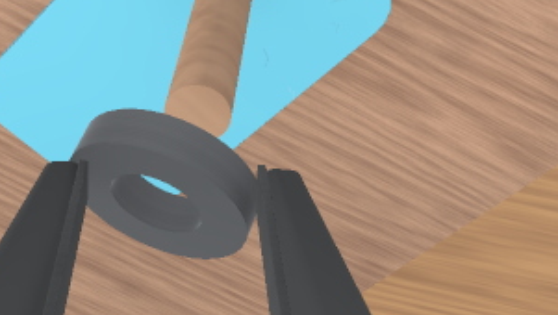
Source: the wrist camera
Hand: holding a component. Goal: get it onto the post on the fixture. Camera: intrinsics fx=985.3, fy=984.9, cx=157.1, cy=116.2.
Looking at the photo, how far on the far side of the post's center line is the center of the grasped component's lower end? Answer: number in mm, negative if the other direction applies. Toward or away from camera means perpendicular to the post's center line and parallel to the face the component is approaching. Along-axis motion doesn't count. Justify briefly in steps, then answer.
Leading end at [172, 169], post at [197, 114]
Gap along the axis ≈ 14.6 mm
Pushed straight on, it lands at [185, 116]
Its miss has a component of 5.0 px away from the camera
Scale that way ≈ 5.16 px/mm
Offset = 5.0 / 5.16 = 1.0 mm
Final answer: 1.0
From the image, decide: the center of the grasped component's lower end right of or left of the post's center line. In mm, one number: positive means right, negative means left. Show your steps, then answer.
Leading end at [172, 169], post at [197, 114]
Gap along the axis ≈ 14.6 mm
Pushed straight on, it lands at [185, 116]
Its miss has a component of 11.6 px left
Scale that way ≈ 6.2 px/mm
Offset = 11.6 / 6.2 = 1.9 mm
Final answer: -1.9
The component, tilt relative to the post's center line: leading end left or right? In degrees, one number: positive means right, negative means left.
10
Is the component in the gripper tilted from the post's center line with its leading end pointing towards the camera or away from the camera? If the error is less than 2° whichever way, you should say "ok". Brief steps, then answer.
If it were straight, the component would be seen about 37° from end-on
It's seen about 60° from end-on
Its rear end leans 60 - 37 = 23° away from the camera, so its leading end points towards the camera
Final answer: towards
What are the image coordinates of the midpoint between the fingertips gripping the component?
[172, 180]
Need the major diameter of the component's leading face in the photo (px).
189 px
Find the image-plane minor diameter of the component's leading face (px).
94 px
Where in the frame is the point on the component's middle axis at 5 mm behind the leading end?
[159, 195]
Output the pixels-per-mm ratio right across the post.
6.2
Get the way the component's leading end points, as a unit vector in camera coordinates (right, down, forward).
[0.38, -0.76, 0.53]
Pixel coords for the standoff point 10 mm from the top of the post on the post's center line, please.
[189, 149]
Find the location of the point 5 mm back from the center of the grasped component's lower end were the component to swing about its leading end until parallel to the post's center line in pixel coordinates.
[167, 189]
